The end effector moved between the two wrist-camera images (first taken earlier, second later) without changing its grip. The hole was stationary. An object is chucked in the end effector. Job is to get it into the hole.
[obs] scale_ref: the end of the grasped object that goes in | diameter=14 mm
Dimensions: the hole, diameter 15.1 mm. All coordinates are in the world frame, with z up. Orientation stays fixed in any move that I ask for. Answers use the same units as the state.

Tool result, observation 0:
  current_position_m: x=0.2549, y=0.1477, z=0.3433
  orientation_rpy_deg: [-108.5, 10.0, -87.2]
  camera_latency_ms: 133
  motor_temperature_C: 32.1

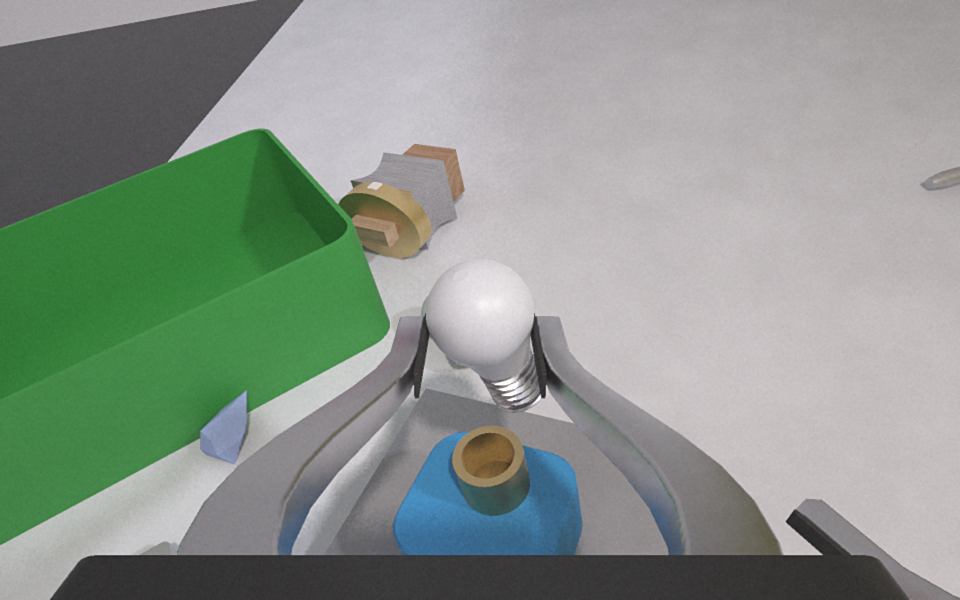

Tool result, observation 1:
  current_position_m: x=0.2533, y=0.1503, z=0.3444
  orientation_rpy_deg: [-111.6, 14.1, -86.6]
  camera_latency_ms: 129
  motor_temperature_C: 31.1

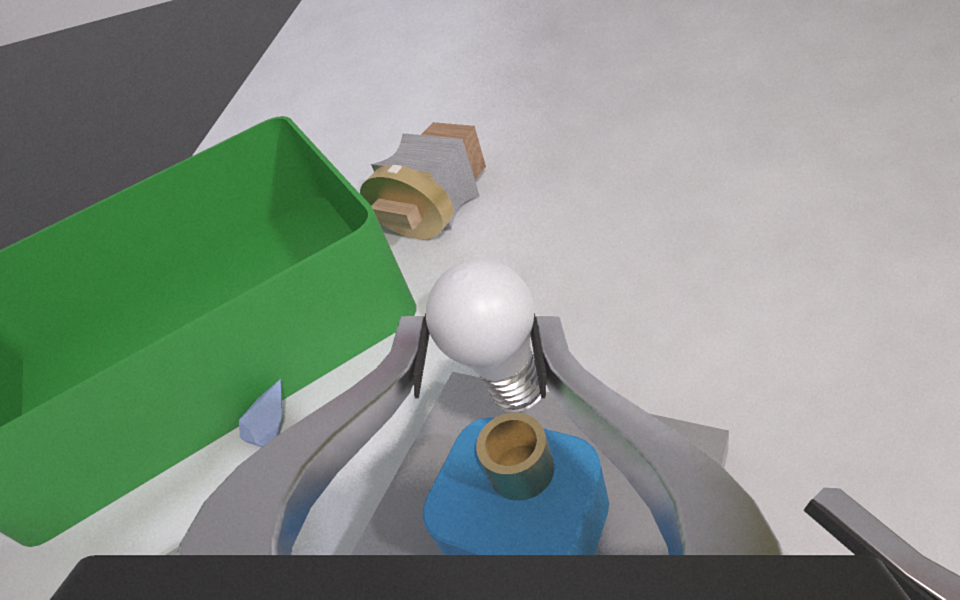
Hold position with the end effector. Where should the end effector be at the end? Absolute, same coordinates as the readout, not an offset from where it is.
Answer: x=0.2533, y=0.1503, z=0.3444
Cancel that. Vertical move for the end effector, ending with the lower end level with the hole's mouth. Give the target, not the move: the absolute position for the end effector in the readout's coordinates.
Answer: x=0.2533, y=0.1503, z=0.3166
